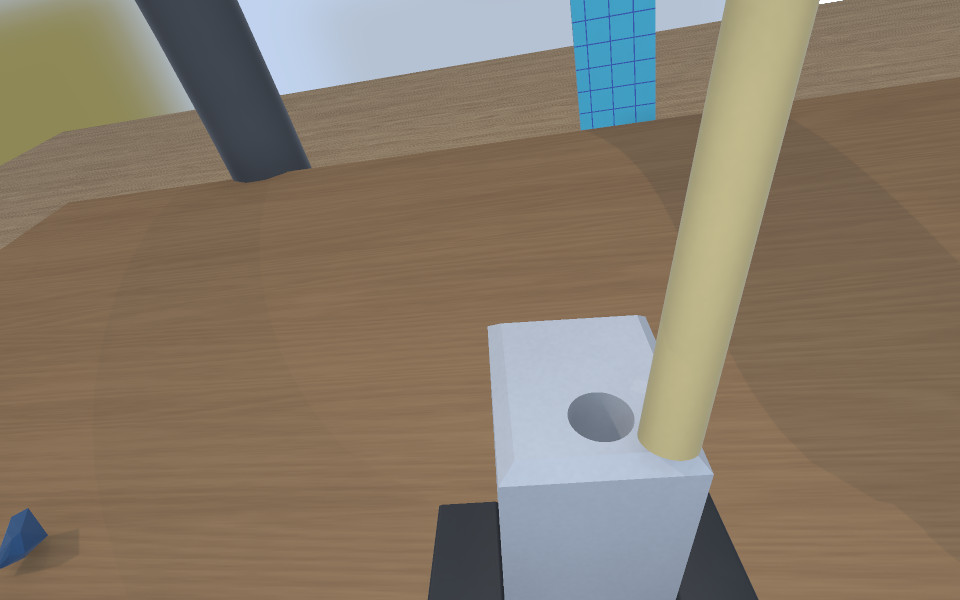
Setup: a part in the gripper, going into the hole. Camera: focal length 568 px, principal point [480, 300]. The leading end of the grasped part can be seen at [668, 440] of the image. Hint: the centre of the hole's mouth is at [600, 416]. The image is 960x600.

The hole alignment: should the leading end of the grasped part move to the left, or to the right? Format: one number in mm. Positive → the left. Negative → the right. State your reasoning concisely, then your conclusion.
Tip at [668, 440], hole at [600, 416]
Gap along the axis ≈ 1.0 mm
Pushed straight in, it lands at [667, 445]
Its miss has a component of 70.7 px to the right
Scale that way ≈ 8.64 px/mm
Offset = 70.7 / 8.64 = 8.2 mm
Final answer: 8.2

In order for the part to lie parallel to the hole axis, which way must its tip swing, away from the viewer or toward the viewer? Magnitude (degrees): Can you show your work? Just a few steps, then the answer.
If it were straight, the part would be seen about 42° from end-on
It's seen about 56° from end-on
Its back end leans 56 - 42 = 14° away from the viewer, so its tip points toward the viewer
Final answer: Away, 14°

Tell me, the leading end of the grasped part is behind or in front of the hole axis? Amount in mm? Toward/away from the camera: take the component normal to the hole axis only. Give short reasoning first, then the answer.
Tip at [668, 440], hole at [600, 416]
Gap along the axis ≈ 1.0 mm
Pushed straight in, it lands at [667, 445]
Its miss has a component of 15.4 px toward the viewer
Scale that way ≈ 6.25 px/mm
Offset = 15.4 / 6.25 = 2.5 mm
Final answer: In front, 2.5 mm

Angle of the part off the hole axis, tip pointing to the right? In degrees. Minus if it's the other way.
-2
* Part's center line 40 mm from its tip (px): [755, 69]
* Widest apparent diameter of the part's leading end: 66 px
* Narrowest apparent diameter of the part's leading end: 35 px
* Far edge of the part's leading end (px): [669, 423]
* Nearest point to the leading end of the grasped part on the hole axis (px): [601, 410]
